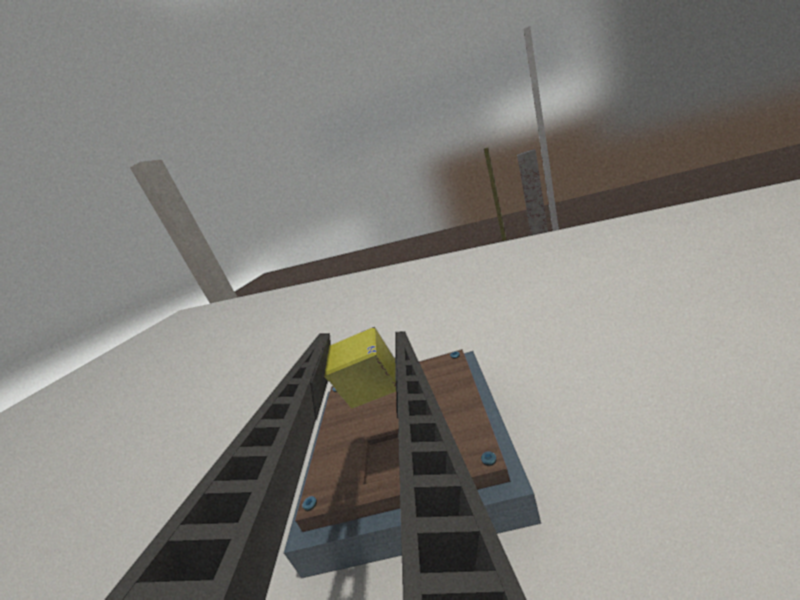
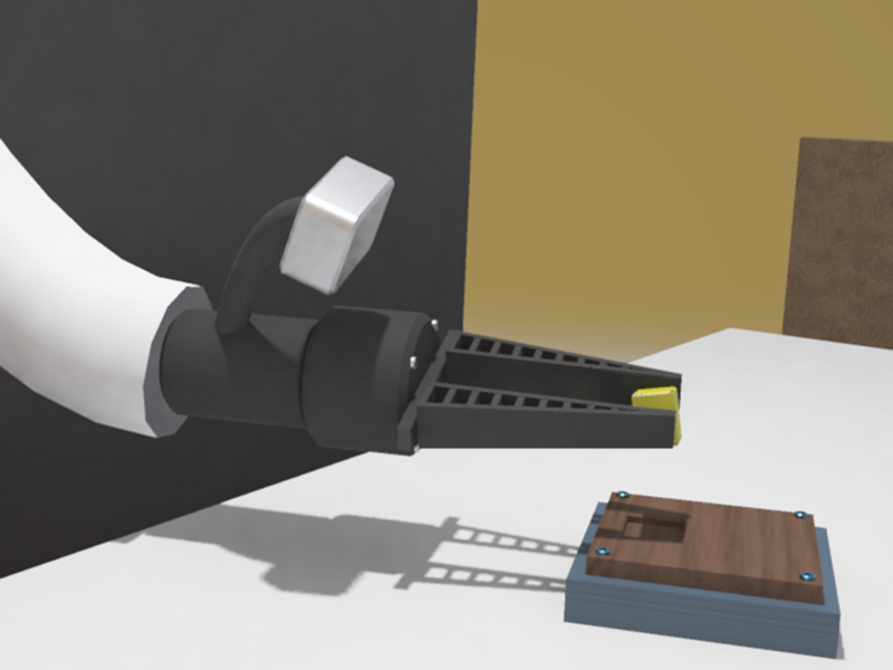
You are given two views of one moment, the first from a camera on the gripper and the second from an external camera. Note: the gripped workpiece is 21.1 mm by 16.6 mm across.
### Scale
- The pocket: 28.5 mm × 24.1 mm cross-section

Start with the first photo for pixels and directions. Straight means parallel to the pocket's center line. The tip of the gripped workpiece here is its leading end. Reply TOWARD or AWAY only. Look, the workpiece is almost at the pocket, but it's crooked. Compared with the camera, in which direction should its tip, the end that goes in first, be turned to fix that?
TOWARD

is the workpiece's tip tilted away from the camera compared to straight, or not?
yes

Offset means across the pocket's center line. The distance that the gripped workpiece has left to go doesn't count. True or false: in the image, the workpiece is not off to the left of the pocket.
True

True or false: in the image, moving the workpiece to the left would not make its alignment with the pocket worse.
True

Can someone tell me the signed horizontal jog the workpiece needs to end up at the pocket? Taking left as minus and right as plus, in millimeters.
-4.0 mm

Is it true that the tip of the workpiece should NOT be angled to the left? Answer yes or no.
no

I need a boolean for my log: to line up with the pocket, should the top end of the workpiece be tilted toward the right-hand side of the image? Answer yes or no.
yes
